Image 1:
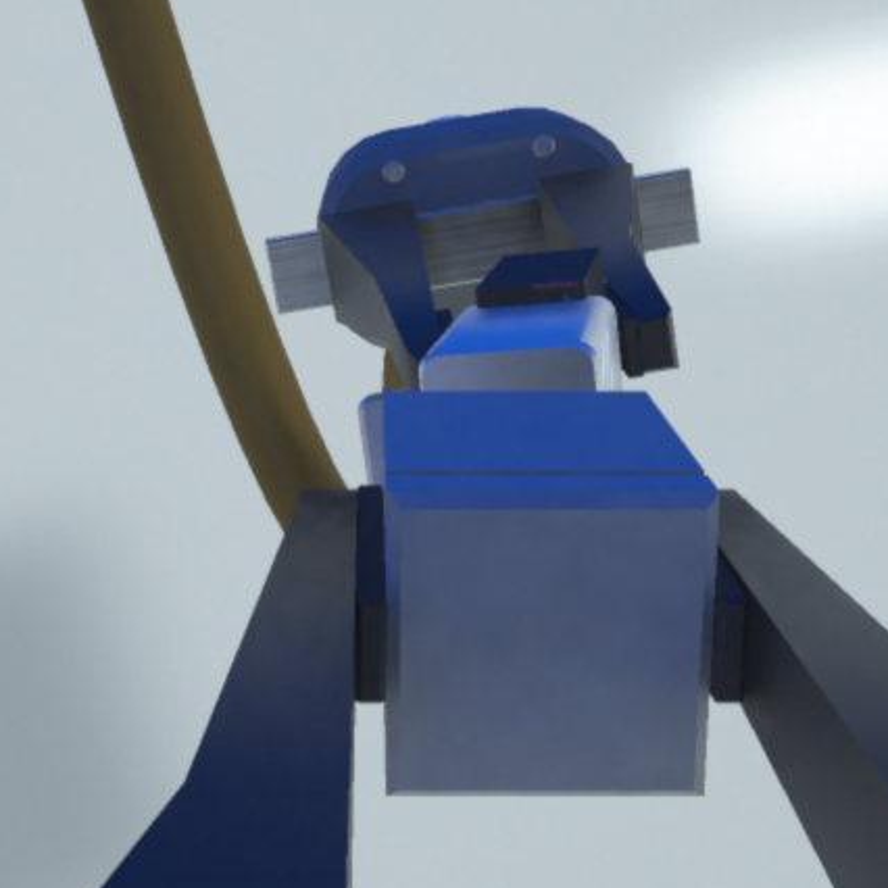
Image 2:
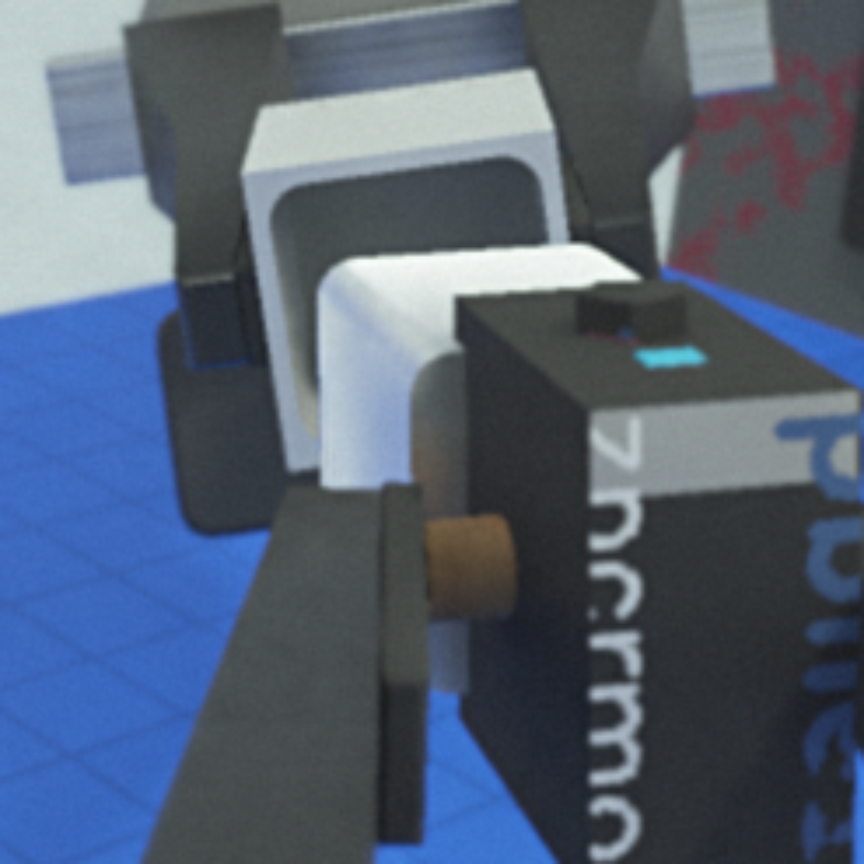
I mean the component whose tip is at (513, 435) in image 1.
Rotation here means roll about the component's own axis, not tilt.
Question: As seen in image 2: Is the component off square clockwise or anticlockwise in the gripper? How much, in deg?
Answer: Anticlockwise, 2.6°

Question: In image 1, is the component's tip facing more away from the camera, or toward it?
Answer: Toward

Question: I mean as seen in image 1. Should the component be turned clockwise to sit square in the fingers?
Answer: No

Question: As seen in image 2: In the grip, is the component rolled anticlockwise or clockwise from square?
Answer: Anticlockwise

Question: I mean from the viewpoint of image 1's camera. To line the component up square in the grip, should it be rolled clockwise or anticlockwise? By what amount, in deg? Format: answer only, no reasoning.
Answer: Anticlockwise, 2.6°
